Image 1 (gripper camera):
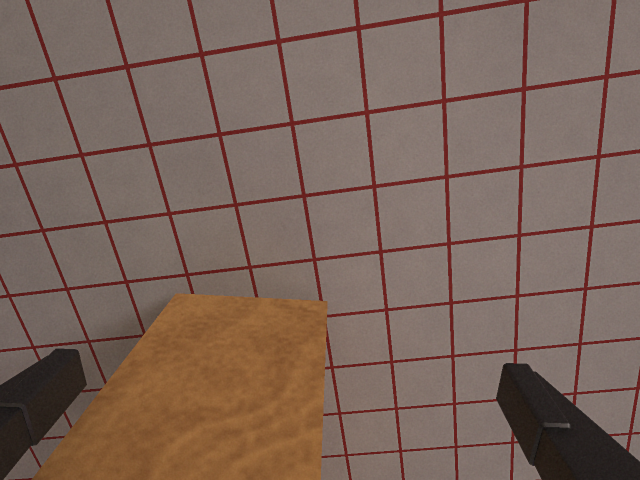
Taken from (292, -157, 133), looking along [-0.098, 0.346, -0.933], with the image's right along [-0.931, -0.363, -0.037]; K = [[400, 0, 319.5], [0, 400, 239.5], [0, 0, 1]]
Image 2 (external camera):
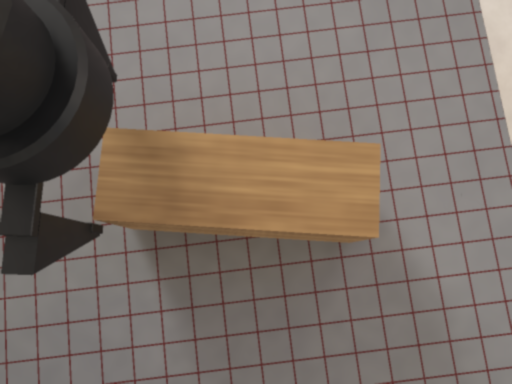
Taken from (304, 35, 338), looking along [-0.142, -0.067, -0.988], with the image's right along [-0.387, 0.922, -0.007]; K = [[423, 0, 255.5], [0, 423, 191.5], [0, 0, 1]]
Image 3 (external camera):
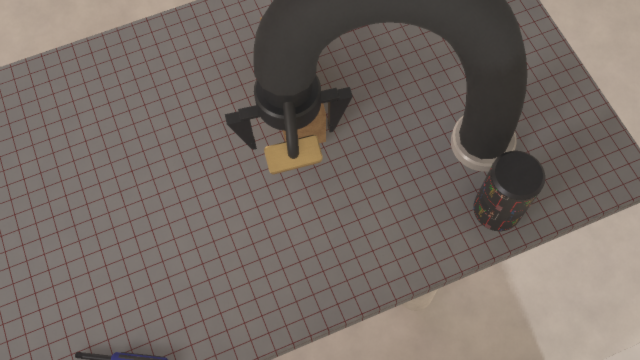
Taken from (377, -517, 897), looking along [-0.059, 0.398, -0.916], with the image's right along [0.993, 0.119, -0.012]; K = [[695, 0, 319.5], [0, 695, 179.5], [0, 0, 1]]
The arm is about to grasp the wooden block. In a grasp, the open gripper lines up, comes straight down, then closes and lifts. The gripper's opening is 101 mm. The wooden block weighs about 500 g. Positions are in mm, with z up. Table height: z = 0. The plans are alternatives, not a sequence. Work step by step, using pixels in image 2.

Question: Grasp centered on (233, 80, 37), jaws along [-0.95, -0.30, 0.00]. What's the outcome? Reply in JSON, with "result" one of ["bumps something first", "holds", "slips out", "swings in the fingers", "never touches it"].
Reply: Open fingertips: (350, 262) and (358, 124)
Their height above the table: 37 mm
Way in: clear.
The fingers overlap it by 46 mm from their tips.
Width at the pads: 58 mm
Once gripped, the pads press on it head-on.
Weight: about 500 g
Center of mass: (241, 191), 81 mm horizontally from the middle of where it's gripped
That's more twist than the pads can resist.
Answer: {"result": "swings in the fingers"}

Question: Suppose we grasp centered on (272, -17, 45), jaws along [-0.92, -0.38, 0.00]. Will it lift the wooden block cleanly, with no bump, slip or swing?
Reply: Open fingertips: (206, 260) and (209, 118)
Their height above the table: 45 mm
Way in: clear.
The fingers overlap it by 38 mm from their tips.
Width at the pads: 58 mm
Once gripped, the pads press on it head-on.
Weight: about 500 g
Center of mass: (241, 191), 23 mm horizontally from the middle of where it's gripped
The pads can hold that.
Answer: Yes.

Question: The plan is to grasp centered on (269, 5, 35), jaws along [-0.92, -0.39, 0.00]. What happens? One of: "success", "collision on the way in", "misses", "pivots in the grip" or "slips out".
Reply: Open fingertips: (237, 268) and (238, 130)
Their height above the table: 35 mm
Way in: clear.
The fingers overlap it by 48 mm from their tips.
Width at the pads: 58 mm
Once gripped, the pads press on it head-on.
Weight: about 500 g
Center of mass: (241, 191), 3 mm horizontally from the middle of where it's gripped
The pads can hold that.
Answer: success
